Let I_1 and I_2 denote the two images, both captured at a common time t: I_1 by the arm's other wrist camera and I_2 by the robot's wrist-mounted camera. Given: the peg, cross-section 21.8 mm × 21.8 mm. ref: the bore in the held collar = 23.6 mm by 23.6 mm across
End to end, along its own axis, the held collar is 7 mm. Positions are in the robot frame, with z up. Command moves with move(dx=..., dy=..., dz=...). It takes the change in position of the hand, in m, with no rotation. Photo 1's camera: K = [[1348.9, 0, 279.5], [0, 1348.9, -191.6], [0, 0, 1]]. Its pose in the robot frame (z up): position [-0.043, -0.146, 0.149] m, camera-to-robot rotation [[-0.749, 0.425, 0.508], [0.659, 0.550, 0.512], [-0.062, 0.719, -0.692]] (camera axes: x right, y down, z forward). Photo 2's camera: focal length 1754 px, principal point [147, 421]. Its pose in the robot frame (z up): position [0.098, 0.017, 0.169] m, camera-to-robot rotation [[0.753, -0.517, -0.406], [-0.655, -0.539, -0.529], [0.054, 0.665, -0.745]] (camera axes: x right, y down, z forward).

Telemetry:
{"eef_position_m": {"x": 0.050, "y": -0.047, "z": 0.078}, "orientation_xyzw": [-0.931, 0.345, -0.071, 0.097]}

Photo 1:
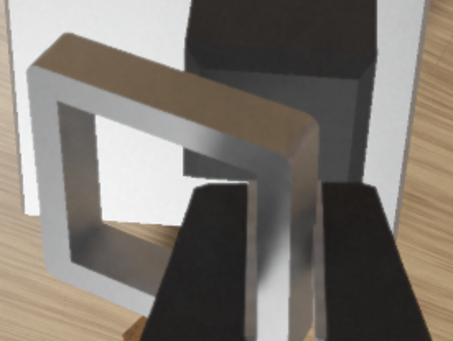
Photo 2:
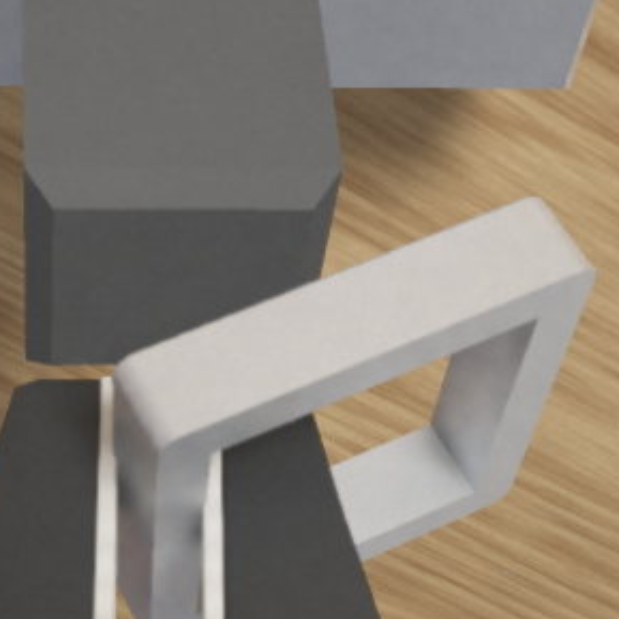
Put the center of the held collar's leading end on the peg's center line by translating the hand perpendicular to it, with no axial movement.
move(dx=-0.006, dy=0.007, dz=0.000)
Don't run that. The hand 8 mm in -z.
move(dx=0.000, dy=0.000, dz=-0.008)
